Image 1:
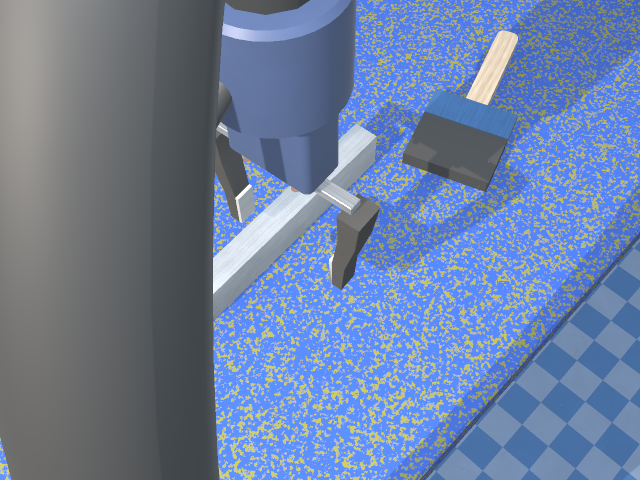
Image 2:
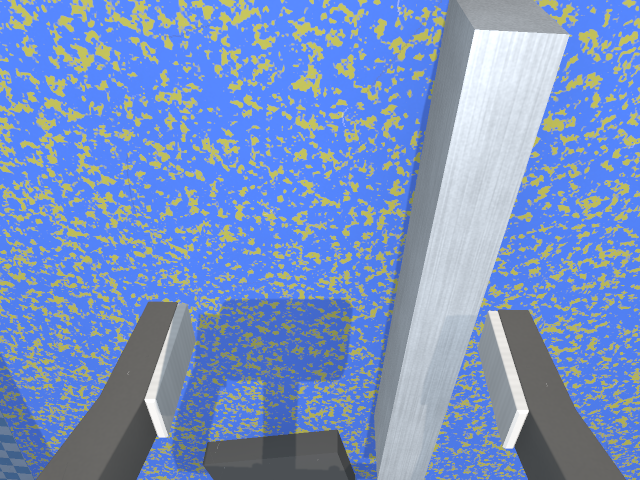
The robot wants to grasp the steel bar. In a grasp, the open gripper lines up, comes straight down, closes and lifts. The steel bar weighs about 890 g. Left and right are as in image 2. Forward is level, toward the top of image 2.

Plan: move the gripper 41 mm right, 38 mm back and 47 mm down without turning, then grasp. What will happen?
It's held firmly, and lifts cleanly.

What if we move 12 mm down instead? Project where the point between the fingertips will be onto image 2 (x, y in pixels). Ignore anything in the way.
(337, 291)

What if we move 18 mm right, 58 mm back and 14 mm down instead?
(388, 411)

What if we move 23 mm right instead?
(430, 328)

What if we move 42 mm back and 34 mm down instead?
(334, 334)

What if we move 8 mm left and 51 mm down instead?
(312, 206)
